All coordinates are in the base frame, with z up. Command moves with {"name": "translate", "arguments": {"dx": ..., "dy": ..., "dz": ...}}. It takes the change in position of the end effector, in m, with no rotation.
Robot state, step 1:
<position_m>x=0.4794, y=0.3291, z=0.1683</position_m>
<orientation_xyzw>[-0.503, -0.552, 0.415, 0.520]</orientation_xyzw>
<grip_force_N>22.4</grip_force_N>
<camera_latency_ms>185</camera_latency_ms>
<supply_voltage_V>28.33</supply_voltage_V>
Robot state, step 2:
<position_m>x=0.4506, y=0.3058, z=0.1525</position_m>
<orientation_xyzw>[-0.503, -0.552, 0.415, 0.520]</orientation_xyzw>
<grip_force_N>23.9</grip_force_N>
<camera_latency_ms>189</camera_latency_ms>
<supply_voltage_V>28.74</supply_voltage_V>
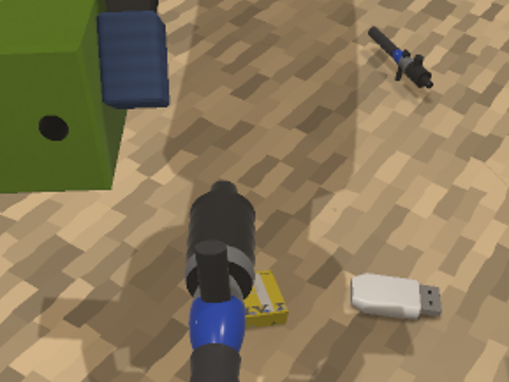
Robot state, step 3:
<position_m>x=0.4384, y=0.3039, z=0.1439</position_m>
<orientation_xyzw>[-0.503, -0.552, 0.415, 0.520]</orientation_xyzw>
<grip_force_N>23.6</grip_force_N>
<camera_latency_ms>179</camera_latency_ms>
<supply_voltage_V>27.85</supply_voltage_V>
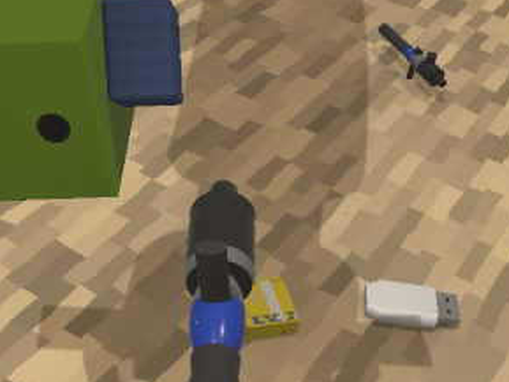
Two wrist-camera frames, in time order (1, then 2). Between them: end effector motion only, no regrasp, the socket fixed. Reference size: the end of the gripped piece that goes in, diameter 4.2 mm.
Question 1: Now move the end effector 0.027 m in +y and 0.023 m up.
{"name": "translate", "arguments": {"dx": 0.0000, "dy": 0.0270, "dz": 0.0230}}
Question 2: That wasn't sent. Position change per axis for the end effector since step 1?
x=-0.0410, y=-0.0252, z=-0.0244
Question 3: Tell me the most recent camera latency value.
179 ms
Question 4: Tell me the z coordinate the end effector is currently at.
0.1439 m
